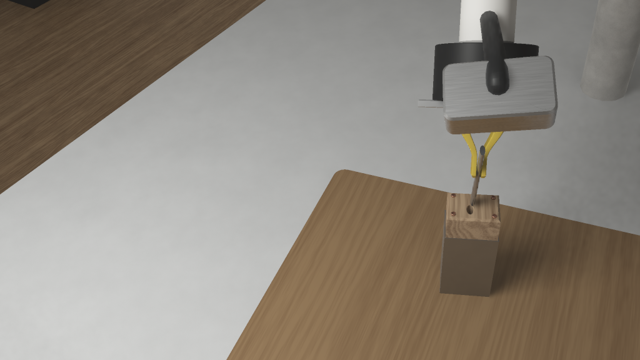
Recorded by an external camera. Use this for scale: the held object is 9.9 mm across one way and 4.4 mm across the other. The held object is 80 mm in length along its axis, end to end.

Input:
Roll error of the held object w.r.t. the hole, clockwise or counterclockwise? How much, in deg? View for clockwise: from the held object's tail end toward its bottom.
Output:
Unclear from this view: probably between 25.0° clockwise and 6.0° counterclockwise. I'd look again from closer, or from another side.
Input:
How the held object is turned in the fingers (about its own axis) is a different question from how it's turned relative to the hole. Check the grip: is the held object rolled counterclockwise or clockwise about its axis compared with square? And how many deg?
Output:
Can't tell exactly from this view: somewhere between 15.0° clockwise and 16.0° counterclockwise. A closer look or another angle would help.
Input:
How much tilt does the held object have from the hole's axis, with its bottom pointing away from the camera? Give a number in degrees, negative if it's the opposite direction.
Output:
+13.7
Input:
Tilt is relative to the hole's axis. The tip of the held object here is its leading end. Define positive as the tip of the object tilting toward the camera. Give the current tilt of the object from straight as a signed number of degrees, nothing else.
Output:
-13.7
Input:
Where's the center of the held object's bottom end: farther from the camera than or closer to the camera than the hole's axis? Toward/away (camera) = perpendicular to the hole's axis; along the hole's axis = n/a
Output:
farther
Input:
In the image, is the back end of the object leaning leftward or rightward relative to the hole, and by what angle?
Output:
Rightward, 2.1°
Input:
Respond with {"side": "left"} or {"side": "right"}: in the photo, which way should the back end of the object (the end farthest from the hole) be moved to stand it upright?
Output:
{"side": "left"}
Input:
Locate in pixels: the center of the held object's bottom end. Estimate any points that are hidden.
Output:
[472, 201]
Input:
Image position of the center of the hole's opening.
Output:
[470, 209]
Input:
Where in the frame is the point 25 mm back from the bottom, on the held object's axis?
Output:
[475, 186]
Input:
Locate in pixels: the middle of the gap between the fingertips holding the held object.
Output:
[477, 177]
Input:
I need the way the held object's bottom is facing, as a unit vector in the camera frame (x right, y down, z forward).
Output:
[0.10, 0.54, 0.84]
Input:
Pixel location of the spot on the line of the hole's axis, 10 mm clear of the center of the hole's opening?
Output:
[471, 201]
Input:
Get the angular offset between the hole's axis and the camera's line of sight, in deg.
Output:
44.4
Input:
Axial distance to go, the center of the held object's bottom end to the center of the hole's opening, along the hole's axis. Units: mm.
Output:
3 mm
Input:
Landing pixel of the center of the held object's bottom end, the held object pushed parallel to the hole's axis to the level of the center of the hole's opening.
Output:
[472, 203]
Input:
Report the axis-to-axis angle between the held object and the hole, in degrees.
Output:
13.9
